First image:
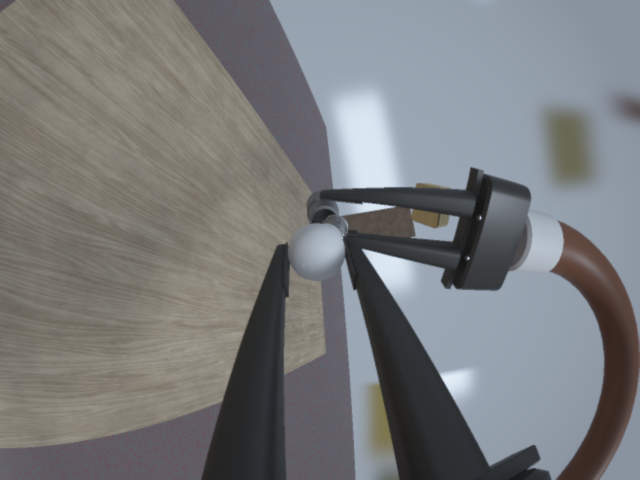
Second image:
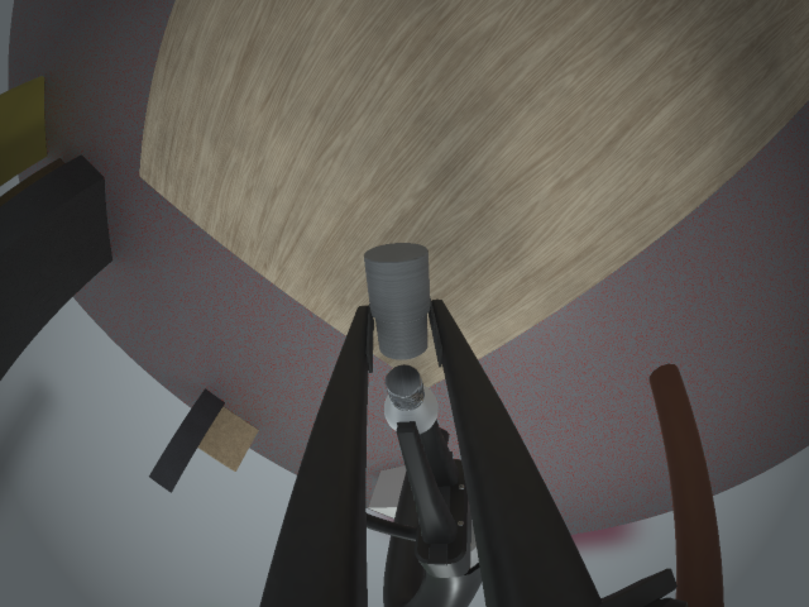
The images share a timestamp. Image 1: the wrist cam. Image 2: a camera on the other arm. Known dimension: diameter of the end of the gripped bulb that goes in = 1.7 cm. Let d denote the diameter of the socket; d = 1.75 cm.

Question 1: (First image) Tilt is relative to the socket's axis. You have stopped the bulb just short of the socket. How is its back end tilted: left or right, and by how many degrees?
Left, 23°

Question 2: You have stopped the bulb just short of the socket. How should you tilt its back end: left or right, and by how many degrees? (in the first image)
Right, 23°
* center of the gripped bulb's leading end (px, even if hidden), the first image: (335, 226)
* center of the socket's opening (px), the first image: (324, 220)
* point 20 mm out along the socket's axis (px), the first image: (327, 231)
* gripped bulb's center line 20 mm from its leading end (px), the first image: (326, 239)
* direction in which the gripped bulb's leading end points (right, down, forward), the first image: [0.33, -0.41, 0.85]
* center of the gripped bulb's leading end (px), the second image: (403, 379)
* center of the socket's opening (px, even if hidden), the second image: (403, 345)
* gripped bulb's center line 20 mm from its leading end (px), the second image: (407, 397)
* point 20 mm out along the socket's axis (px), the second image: (406, 380)
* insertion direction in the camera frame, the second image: [-0.07, -0.89, -0.45]
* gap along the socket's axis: 14 mm
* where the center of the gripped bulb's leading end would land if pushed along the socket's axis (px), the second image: (400, 353)
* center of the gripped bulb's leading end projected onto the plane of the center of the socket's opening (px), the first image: (333, 219)

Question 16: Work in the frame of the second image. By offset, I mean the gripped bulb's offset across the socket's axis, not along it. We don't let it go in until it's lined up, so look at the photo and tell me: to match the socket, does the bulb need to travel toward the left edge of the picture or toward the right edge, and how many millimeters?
Toward the right edge, 2 mm

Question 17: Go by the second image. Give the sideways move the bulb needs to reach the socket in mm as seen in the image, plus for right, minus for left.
+2 mm
